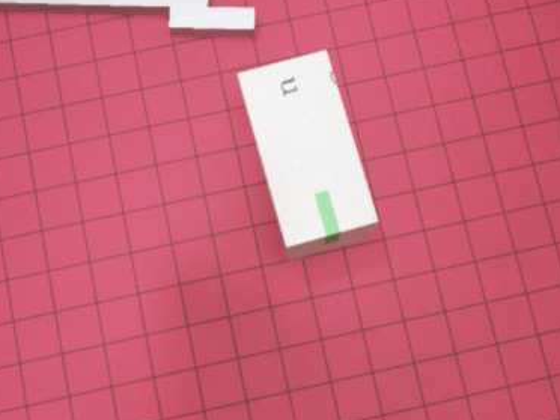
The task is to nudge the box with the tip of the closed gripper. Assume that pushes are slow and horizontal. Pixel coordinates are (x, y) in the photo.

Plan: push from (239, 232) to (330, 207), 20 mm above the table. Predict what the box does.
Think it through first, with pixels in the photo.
In the photo, it goes mostly right.
The center of mass is at (306, 160).
The push's line passes below the center of mass.
Pushing right, below the center of mass, turns it counterclockwise.
Answer: It slides, and turns counterclockwise by about 35° (seen from above).
